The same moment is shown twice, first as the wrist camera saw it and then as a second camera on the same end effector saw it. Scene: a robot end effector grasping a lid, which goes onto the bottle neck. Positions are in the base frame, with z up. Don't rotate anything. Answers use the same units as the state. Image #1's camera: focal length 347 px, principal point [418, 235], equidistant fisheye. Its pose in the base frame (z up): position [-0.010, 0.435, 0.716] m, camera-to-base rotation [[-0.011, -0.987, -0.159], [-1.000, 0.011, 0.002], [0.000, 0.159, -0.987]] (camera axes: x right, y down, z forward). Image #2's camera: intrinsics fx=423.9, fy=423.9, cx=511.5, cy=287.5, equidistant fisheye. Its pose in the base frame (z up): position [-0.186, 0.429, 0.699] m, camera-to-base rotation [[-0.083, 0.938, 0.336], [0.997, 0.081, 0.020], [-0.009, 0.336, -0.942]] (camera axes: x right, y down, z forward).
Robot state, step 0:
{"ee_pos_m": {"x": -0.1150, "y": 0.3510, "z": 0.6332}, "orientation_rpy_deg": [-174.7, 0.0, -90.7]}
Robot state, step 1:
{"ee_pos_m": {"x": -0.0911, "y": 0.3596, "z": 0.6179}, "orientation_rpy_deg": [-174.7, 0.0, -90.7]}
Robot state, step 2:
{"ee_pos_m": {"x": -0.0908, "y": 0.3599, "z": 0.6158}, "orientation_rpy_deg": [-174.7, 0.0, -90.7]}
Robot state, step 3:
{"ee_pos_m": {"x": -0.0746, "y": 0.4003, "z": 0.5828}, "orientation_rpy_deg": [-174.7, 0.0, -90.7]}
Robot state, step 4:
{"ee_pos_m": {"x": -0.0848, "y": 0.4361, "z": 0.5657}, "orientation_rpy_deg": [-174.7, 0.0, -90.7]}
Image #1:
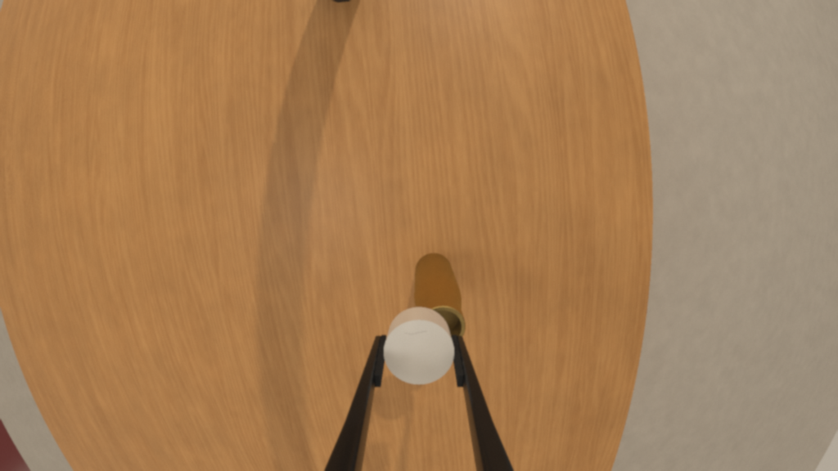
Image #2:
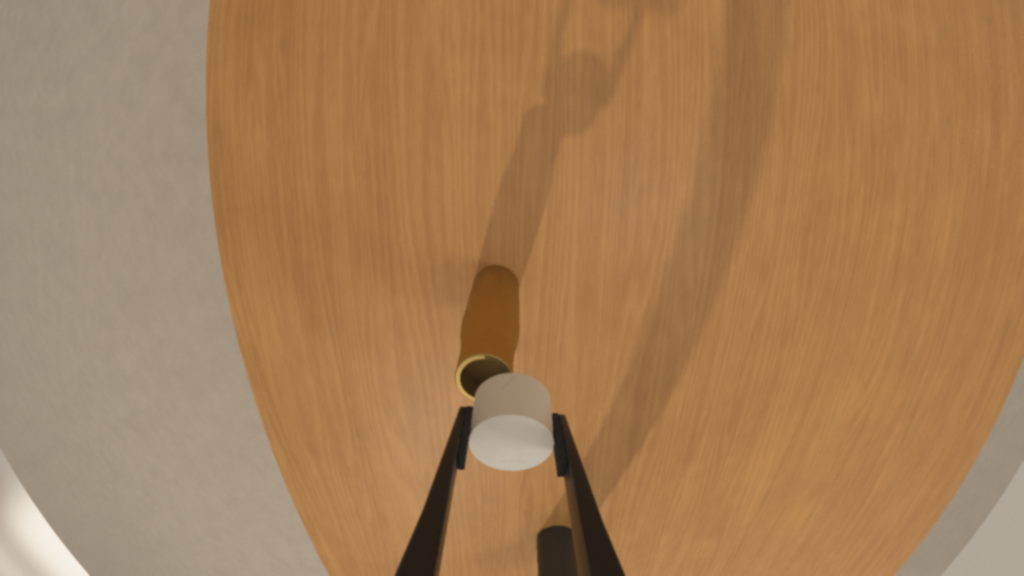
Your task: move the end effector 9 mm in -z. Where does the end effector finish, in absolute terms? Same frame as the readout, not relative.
{"x": -0.0848, "y": 0.4361, "z": 0.5567}

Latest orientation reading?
[-174.7, 0.0, -90.7]

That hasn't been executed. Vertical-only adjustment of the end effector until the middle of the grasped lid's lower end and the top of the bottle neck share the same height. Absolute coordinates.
{"x": -0.0848, "y": 0.4361, "z": 0.5529}
